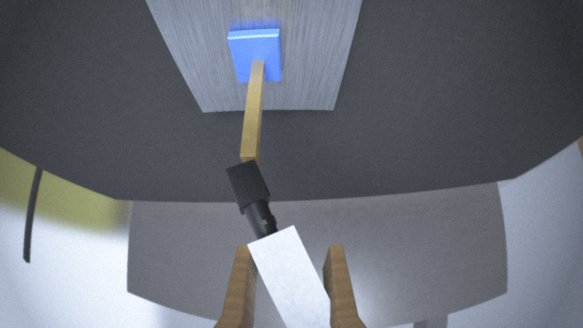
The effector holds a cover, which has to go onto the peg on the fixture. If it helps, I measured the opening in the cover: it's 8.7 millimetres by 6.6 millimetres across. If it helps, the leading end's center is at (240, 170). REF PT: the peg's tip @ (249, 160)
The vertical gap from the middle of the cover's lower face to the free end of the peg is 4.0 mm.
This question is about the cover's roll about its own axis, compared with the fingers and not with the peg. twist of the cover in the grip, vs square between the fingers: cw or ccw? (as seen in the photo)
cw

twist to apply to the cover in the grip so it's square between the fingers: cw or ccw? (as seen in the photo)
ccw

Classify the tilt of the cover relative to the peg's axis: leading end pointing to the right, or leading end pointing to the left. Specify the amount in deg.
24 degrees left

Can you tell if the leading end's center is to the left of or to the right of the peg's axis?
Left

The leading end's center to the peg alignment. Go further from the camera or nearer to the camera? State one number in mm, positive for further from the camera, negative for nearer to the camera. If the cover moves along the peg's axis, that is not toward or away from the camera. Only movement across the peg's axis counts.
-1.2

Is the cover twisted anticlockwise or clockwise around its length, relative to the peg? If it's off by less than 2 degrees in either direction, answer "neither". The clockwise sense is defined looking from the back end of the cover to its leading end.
Clockwise

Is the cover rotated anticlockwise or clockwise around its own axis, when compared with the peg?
Clockwise

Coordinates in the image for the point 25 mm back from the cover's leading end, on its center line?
(265, 229)

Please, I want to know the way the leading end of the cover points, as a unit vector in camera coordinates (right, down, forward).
[-0.42, -0.85, 0.33]

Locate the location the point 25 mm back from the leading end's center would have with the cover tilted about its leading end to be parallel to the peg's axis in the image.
(237, 234)

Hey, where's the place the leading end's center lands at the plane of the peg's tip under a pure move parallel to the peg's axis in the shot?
(241, 161)

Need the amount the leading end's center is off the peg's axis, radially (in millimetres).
3.4
